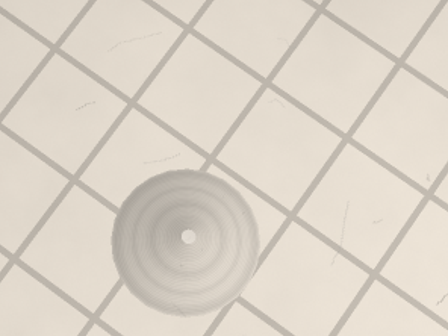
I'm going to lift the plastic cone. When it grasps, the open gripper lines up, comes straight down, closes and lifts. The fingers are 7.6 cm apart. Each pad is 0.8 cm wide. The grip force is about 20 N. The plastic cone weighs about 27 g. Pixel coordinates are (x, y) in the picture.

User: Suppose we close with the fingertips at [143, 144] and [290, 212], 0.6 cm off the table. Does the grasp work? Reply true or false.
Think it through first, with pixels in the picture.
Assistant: Way in: clear.
Between the pads: nothing. They close 0.2 cm short of it.
Answer: false
